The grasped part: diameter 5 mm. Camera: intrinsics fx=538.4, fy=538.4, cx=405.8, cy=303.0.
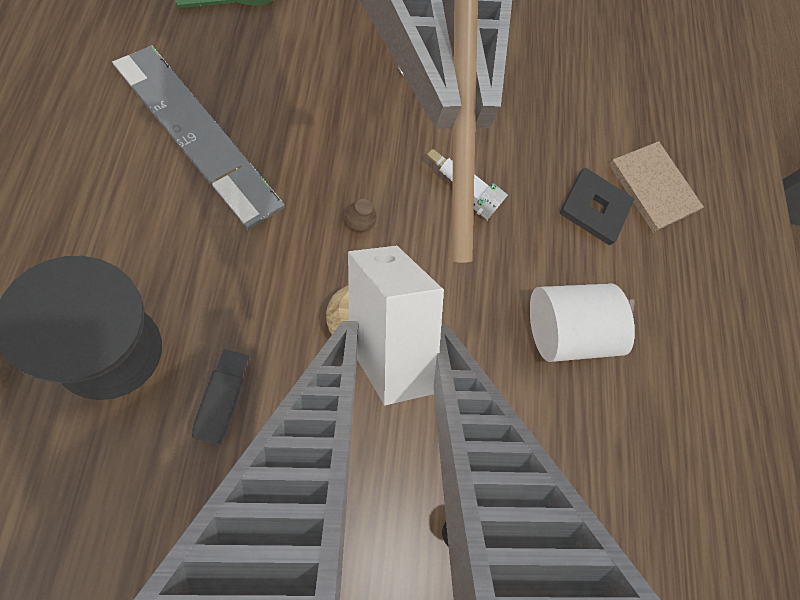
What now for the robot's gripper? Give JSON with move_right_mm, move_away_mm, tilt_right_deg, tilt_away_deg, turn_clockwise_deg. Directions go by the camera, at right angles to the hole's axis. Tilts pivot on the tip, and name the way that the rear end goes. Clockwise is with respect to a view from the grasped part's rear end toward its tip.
{"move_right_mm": -18.6, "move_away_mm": 2.2, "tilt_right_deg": 3, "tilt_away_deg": -12, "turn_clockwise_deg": 0}
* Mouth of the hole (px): [384, 258]
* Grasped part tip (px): [461, 260]
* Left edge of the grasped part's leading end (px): [451, 260]
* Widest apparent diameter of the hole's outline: 22 px
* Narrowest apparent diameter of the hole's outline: 8 px
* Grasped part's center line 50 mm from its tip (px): [465, 30]
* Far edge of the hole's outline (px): [385, 254]
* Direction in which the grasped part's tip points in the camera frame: [0.01, 0.96, 0.27]
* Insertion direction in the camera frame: [-0.03, 0.89, 0.46]
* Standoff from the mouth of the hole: 1.4 mm
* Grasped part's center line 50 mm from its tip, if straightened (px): [482, 24]
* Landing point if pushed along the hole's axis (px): [461, 266]
